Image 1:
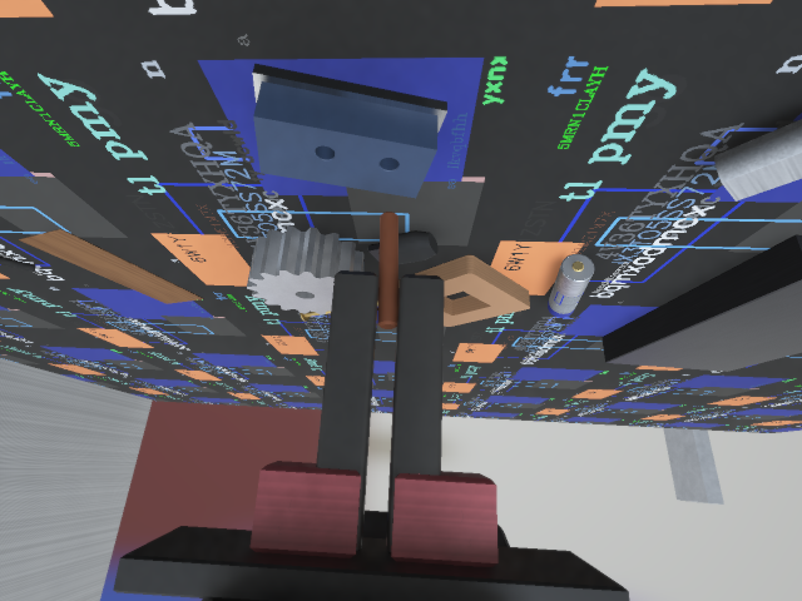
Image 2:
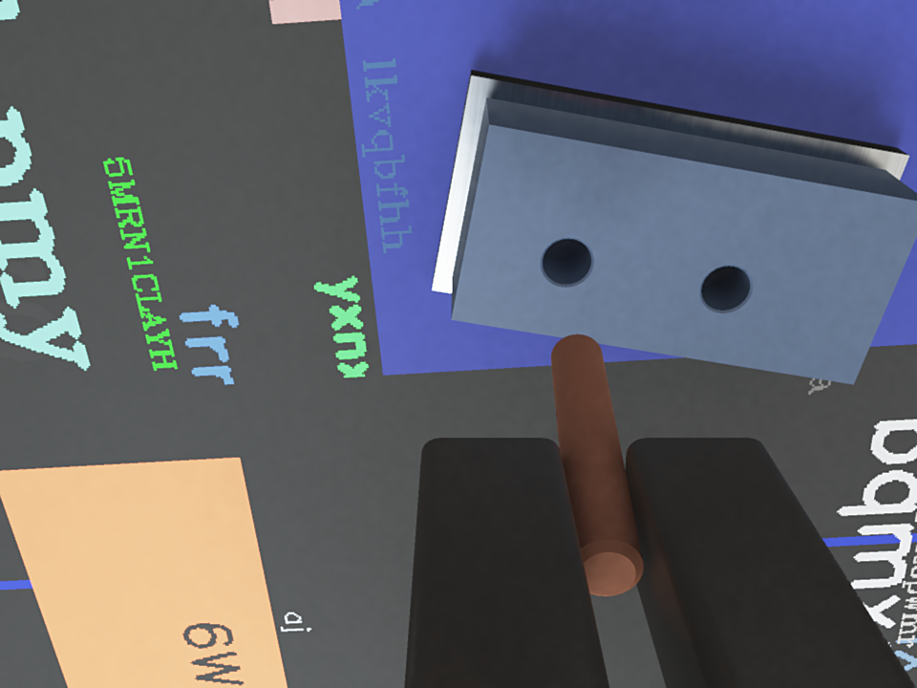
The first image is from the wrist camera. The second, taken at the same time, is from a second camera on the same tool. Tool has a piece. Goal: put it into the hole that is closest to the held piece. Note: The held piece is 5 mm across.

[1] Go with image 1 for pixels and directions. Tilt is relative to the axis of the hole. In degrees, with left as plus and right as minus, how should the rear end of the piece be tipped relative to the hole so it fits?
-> +2°

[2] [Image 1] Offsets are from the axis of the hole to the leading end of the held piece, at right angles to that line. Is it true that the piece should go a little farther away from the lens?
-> Yes

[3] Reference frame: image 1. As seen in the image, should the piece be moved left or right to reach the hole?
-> Left
